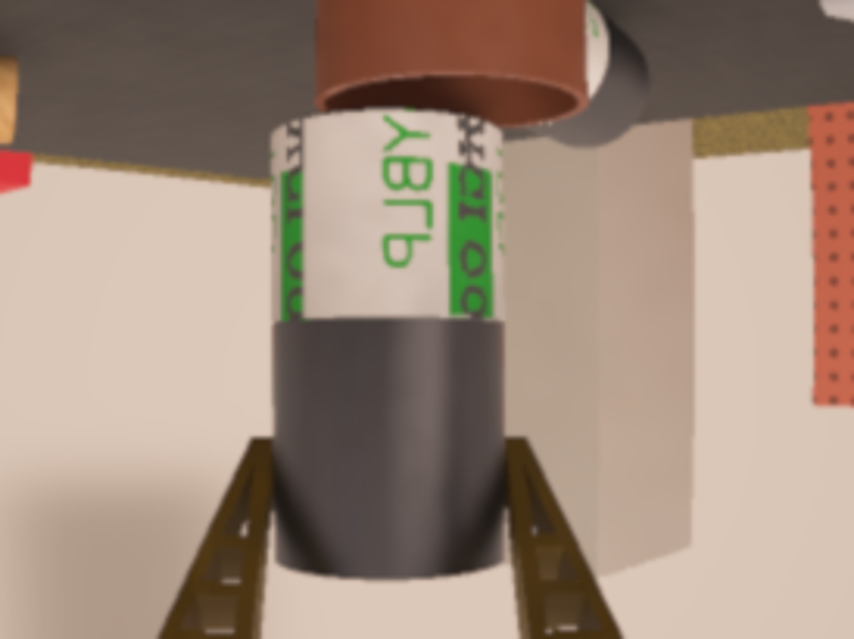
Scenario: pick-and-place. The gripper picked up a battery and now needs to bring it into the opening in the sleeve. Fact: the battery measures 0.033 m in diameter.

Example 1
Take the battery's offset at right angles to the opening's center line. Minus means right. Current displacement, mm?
9 mm

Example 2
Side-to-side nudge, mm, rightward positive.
9 mm

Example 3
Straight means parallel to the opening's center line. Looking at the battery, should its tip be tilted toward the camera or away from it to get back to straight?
toward

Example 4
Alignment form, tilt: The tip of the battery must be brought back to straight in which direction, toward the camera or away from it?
The tip must be brought back 1.6° toward the camera.

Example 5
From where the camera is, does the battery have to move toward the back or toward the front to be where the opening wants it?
front
